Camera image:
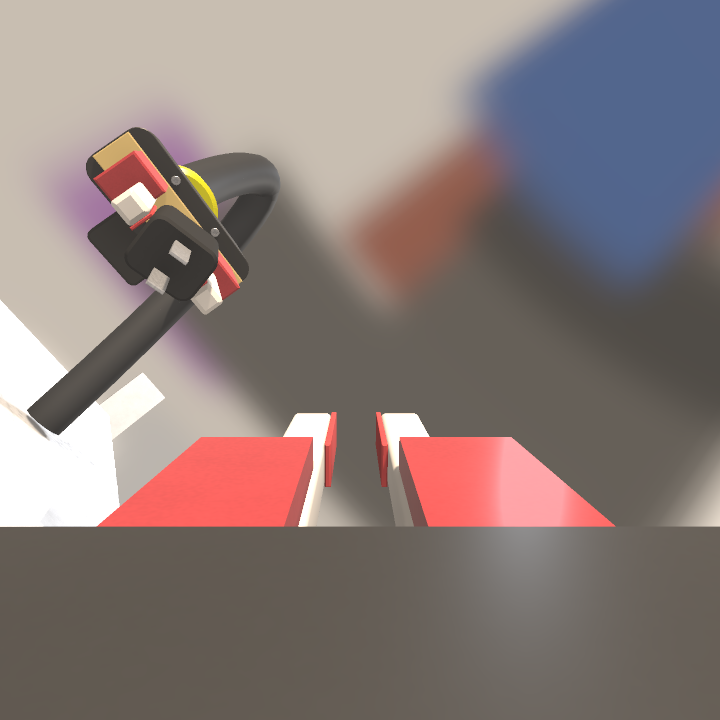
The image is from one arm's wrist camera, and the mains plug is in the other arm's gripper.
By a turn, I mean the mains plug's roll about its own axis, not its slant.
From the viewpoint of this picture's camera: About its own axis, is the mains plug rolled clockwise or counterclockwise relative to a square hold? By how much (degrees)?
counterclockwise, 16 deg
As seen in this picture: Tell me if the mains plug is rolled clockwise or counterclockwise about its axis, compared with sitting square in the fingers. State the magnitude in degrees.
counterclockwise, 16 deg
